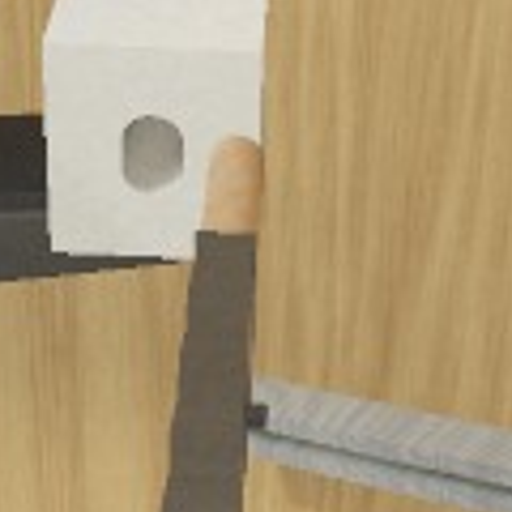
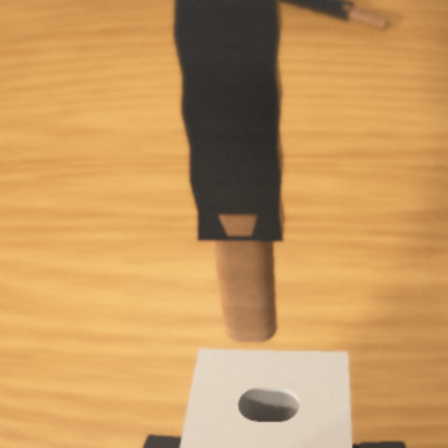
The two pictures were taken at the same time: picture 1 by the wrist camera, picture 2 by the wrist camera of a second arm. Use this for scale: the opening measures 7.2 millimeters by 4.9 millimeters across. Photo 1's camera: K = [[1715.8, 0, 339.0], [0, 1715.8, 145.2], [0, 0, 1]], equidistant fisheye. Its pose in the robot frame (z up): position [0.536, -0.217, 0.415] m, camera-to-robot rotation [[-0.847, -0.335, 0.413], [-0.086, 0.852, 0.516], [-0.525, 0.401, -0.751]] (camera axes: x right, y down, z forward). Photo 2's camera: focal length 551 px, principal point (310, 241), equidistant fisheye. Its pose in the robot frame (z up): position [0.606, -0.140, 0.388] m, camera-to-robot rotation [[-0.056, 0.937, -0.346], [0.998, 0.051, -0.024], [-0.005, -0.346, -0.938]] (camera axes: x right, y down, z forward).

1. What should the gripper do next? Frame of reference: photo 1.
Shift the held insert 6.6 mm to the left and 3.1 mm away from the viewer. Then push it straight in.
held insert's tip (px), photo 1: (237, 169)
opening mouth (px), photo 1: (152, 155)
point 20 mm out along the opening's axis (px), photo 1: (125, 303)
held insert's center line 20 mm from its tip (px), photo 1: (221, 329)
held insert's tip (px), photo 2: (250, 330)
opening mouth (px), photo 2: (268, 404)
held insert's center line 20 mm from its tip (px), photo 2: (238, 185)
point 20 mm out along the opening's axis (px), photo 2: (257, 276)
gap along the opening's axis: 5.4 mm
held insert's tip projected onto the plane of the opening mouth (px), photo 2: (253, 359)
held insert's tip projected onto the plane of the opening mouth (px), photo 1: (240, 133)
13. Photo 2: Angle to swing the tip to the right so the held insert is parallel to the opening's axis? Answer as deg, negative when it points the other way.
1
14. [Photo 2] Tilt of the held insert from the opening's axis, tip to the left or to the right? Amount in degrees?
1° left
